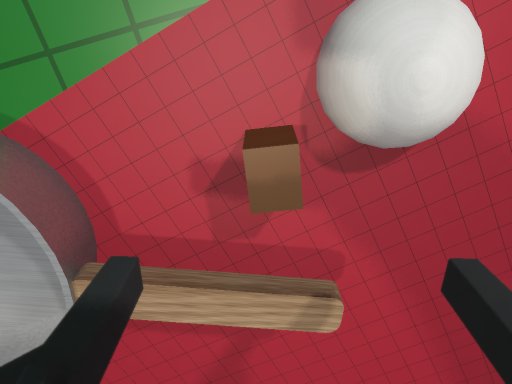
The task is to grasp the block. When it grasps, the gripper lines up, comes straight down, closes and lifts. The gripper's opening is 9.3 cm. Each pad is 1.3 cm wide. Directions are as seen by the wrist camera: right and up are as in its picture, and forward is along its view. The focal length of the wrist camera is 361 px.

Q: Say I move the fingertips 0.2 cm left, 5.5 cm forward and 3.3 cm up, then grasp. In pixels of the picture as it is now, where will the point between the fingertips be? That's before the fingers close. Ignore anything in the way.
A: (274, 176)

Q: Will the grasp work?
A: Yes

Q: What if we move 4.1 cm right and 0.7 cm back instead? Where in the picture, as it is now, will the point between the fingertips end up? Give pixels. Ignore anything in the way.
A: (437, 279)

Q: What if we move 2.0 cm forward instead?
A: (286, 261)

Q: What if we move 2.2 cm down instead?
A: (292, 346)

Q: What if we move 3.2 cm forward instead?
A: (283, 255)

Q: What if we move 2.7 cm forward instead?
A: (284, 258)

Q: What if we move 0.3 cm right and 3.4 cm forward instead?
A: (290, 255)

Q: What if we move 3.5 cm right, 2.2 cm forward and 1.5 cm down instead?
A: (380, 302)

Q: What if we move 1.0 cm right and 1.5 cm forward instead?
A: (316, 264)
